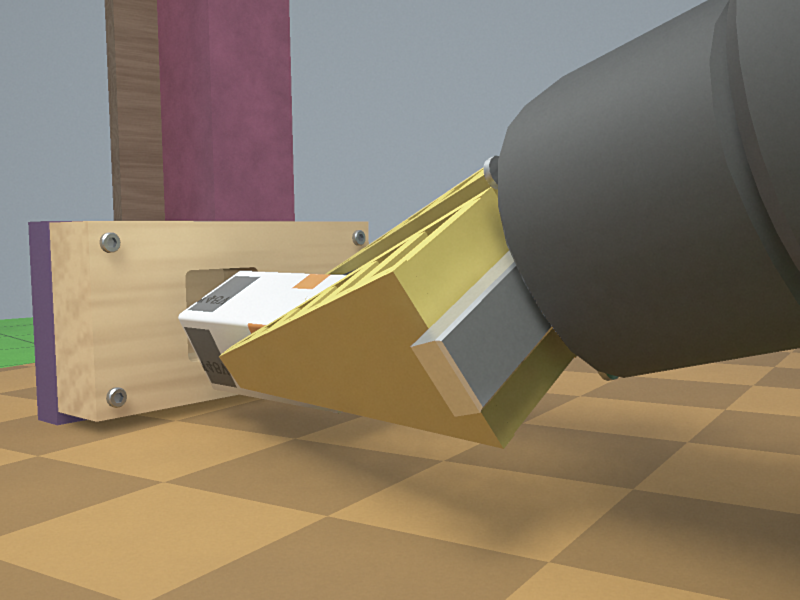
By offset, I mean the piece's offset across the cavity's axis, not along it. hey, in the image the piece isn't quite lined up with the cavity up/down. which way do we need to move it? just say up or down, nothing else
up
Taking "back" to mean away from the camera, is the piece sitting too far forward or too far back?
too far forward
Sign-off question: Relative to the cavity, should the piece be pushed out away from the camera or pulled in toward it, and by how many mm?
Out away from the camera, 6.6 mm
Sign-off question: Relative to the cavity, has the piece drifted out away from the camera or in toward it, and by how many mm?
In toward the camera, 6.6 mm
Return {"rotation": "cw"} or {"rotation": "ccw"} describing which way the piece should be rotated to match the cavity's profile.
{"rotation": "cw"}
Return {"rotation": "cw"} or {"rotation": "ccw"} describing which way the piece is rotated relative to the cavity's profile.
{"rotation": "ccw"}
